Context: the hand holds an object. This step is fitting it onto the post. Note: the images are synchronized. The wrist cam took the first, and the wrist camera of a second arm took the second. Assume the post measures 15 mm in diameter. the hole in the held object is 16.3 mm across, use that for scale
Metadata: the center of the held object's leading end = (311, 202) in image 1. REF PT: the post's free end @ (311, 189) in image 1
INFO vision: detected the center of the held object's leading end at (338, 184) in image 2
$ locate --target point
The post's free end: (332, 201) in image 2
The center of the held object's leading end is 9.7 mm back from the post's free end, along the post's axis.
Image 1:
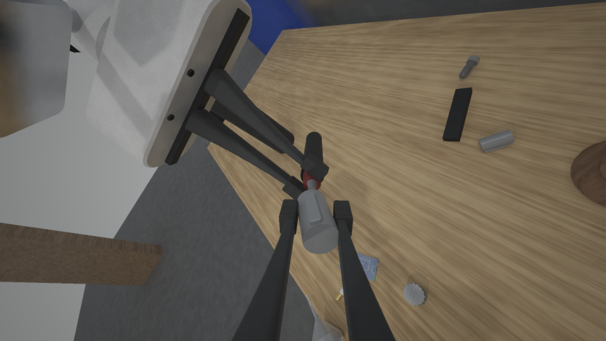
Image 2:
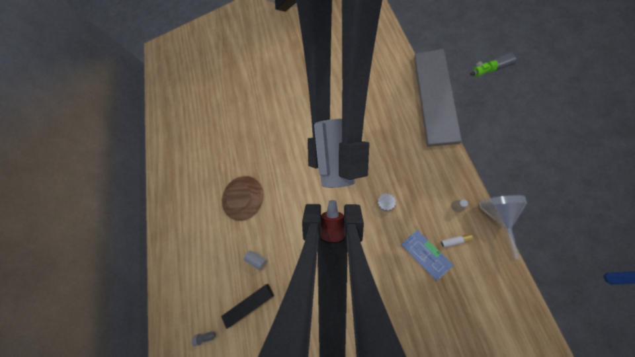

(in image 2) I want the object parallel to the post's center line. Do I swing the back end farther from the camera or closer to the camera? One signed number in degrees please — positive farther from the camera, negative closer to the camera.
-8
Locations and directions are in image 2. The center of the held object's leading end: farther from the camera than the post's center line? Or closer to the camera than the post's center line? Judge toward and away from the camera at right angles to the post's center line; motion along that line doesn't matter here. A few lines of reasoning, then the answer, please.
Image 2: leading end at (338, 184), post at (332, 201)
Image 1: leading end at (311, 202), post at (311, 189)
Let g be the gap along the axis, d the offset away from image 2's camera, and s the offset to the right in image 2
s ≈ 3.3 mm
In image 2 it looks 10.0 mm out along the axis: 0.93 g + 0.36 d = 10.0
In image 1 it looks 0.4 mm across the axis (right is positive): 0.82 d - 0.57 s = 0.4
Solving: g = 9.7 mm, d = 2.8 mm
Final answer: Farther
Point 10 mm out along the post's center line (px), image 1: (311, 196)
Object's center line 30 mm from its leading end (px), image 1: (319, 231)
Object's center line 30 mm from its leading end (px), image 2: (333, 132)
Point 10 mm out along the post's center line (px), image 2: (332, 185)
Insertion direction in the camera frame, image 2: [0.02, 0.96, 0.26]
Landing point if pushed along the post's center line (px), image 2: (338, 199)
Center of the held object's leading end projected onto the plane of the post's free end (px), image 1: (311, 194)
